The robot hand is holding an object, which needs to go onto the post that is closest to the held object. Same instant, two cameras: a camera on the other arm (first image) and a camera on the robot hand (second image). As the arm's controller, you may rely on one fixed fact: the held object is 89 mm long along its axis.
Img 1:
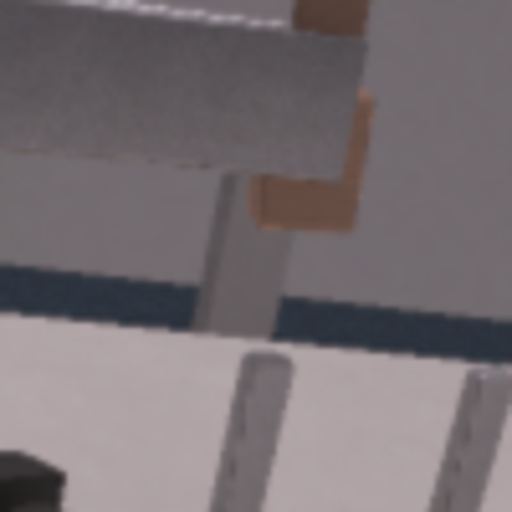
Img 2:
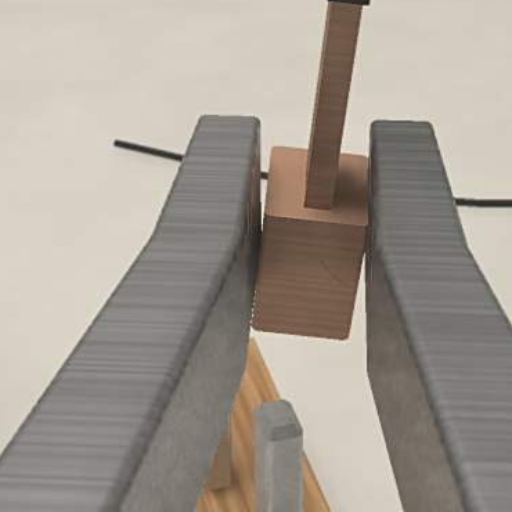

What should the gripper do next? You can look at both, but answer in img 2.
Tilt the object's rear end 6° left and 6° away from the camera, pivoting on its leading end. Turn it 19° counterclockwise, as seen from its rear end. Move the object 3 mm left and 1 mm away from the camera. Then slide it straight on.
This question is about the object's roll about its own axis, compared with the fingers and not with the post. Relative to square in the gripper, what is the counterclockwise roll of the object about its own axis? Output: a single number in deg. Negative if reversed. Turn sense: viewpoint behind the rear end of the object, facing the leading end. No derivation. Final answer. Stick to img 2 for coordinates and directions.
0
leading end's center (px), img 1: [298, 221]
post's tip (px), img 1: [270, 353]
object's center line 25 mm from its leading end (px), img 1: [325, 42]
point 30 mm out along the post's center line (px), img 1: [314, 154]
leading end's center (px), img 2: [302, 298]
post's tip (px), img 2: [278, 413]
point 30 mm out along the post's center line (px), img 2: [276, 234]
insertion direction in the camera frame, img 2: [0.00, 0.87, 0.49]
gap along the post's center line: 21 mm
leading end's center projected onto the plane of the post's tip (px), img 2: [301, 418]
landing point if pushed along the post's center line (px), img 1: [268, 357]
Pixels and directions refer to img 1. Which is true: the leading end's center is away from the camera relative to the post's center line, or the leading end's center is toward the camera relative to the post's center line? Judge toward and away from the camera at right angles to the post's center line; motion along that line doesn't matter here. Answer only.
toward
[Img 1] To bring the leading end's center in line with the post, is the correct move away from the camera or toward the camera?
away
